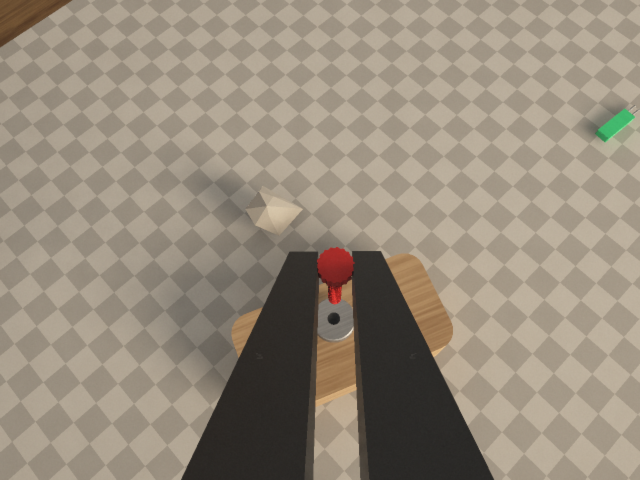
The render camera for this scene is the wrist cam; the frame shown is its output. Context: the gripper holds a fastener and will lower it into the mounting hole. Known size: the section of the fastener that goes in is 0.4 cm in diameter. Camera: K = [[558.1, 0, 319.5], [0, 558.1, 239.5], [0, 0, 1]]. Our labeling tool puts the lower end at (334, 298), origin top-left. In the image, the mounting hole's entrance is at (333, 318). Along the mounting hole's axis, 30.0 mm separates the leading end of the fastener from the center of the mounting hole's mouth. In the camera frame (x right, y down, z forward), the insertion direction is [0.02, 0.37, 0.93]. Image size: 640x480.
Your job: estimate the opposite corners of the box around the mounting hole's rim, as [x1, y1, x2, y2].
[327, 312, 340, 324]
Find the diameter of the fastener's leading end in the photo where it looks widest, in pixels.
13
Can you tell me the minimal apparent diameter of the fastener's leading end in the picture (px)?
12
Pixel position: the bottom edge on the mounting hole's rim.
(333, 324)
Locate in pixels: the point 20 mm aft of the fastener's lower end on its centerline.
(335, 278)
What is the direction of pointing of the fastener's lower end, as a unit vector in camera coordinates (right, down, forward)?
[0.02, 0.37, 0.93]
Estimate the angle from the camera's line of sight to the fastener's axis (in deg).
16
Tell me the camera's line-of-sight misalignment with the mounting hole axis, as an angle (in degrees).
14
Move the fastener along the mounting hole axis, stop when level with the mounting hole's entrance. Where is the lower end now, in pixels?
(333, 321)
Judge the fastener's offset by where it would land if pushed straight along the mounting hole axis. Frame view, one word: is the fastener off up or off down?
down
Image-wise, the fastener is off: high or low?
Low
